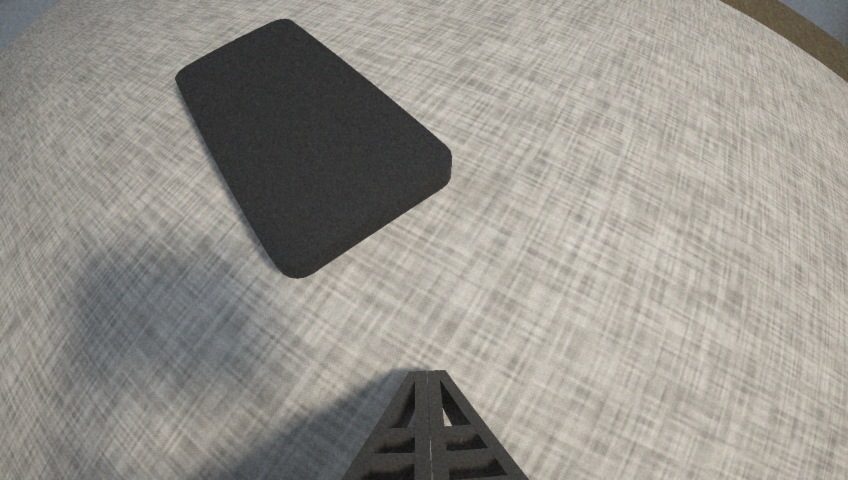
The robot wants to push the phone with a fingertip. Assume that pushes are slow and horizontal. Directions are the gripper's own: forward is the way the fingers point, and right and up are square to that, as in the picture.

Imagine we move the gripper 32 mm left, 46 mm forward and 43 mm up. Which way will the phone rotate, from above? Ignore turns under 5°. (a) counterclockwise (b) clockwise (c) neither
c
